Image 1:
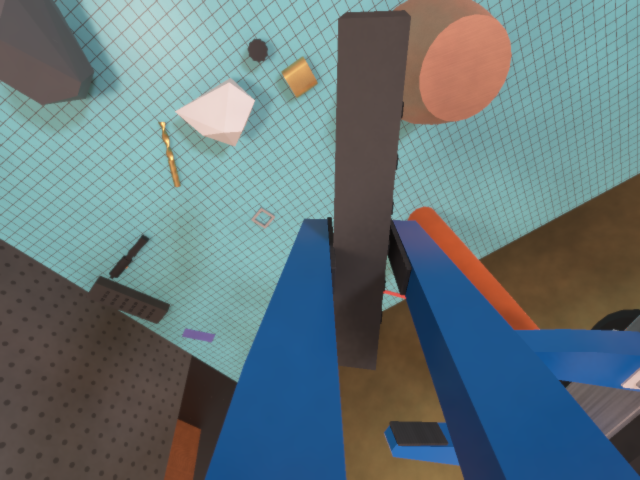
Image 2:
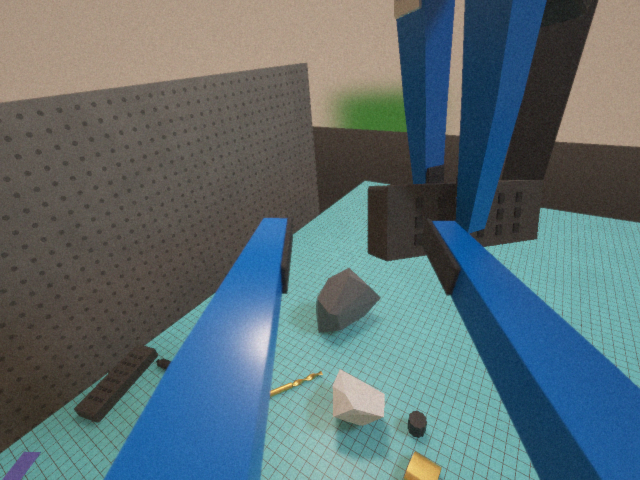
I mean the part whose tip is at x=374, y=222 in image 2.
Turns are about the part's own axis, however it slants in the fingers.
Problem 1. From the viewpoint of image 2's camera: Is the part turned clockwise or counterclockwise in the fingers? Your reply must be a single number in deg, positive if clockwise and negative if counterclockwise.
-10.3
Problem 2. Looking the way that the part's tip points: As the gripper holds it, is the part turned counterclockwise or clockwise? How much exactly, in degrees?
Clockwise, 10.3°
